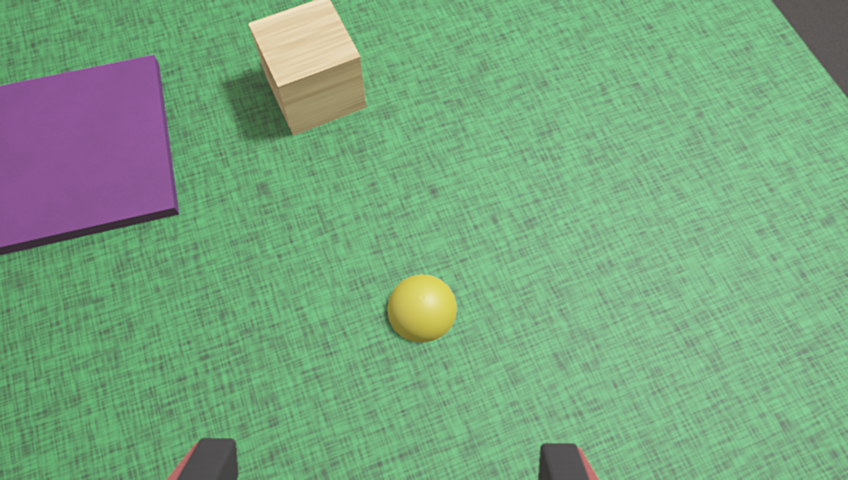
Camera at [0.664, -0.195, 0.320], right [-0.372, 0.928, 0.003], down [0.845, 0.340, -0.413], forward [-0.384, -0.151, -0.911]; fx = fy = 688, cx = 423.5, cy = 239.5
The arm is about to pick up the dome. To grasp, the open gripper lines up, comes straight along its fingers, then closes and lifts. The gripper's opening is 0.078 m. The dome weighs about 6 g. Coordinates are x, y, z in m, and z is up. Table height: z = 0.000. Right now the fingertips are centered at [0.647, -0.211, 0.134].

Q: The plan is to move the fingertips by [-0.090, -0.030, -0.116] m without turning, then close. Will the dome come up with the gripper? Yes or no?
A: No

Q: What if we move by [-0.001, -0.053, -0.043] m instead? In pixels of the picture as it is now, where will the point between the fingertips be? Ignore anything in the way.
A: [246, 410]

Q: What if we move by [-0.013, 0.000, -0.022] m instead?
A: [408, 427]
